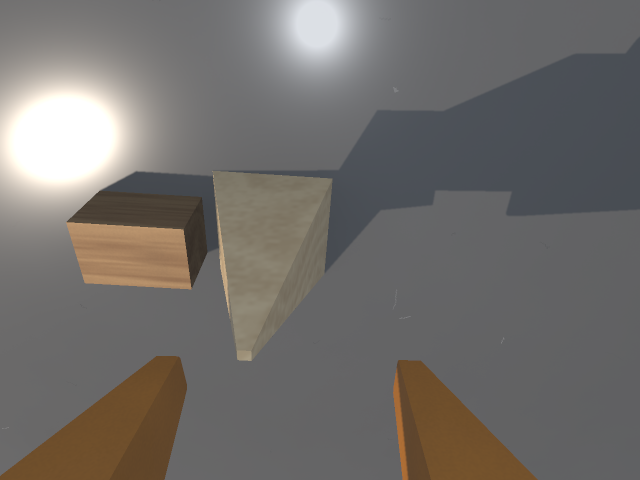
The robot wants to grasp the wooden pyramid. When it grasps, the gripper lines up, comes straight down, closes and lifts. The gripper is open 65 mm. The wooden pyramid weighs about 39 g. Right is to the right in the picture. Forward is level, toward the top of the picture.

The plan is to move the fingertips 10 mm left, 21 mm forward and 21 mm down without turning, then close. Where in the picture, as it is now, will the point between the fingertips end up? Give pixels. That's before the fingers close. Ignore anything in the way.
[259, 277]

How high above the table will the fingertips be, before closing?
52 mm

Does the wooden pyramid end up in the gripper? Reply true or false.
true

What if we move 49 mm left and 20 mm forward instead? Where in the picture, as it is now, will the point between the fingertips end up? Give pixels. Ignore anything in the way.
[114, 323]

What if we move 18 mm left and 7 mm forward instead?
[228, 357]

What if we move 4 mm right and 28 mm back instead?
[304, 427]

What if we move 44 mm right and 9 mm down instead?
[427, 353]
